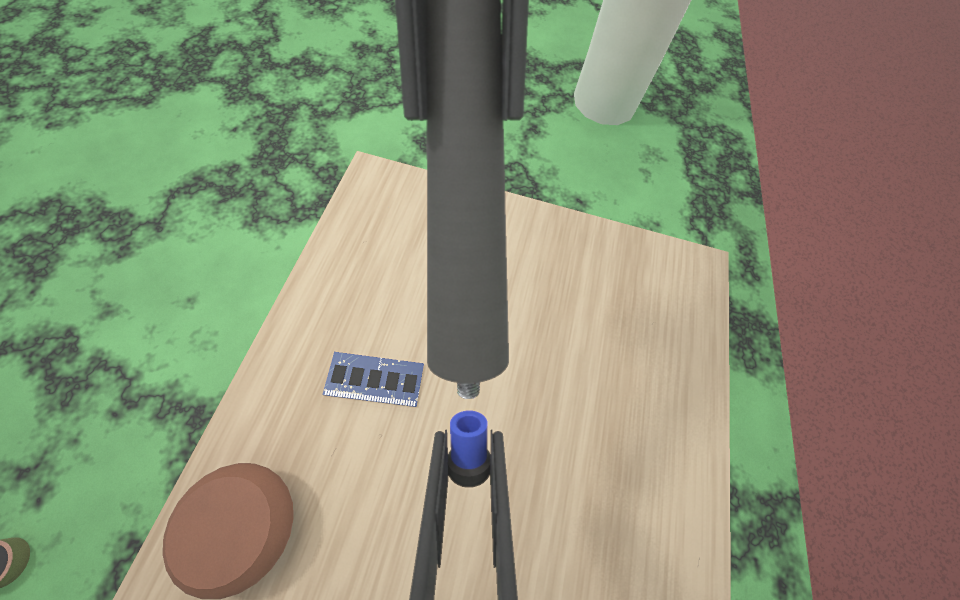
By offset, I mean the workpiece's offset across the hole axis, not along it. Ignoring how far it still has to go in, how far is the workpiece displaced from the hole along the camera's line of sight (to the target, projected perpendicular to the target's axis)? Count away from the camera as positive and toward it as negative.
+2 mm
